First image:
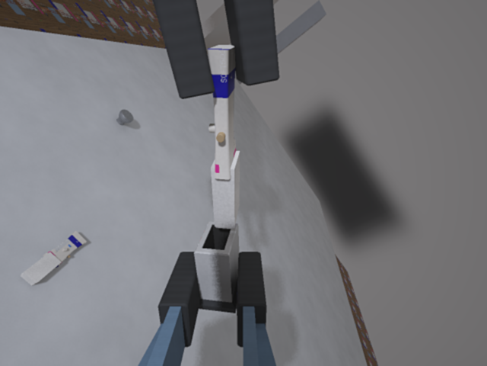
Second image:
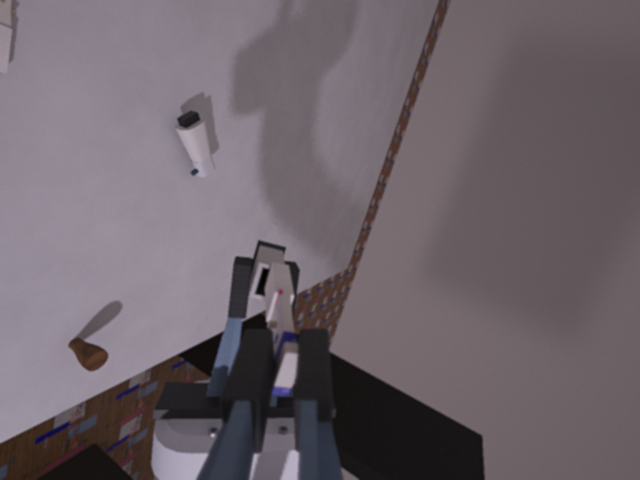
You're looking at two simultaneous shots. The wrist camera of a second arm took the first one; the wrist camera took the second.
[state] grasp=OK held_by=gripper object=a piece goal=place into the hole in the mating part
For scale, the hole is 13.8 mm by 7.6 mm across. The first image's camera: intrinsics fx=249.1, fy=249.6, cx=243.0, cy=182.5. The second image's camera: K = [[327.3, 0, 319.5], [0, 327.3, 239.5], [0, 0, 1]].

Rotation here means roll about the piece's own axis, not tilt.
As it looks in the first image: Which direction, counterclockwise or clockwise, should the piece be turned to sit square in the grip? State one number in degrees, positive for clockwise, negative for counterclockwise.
-17

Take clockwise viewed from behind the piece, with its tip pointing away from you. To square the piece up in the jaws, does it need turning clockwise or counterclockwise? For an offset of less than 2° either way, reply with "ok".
Counterclockwise

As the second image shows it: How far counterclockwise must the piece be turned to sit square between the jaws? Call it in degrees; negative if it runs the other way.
17

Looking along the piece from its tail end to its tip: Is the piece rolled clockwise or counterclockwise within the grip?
Clockwise

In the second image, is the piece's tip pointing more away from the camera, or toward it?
Away
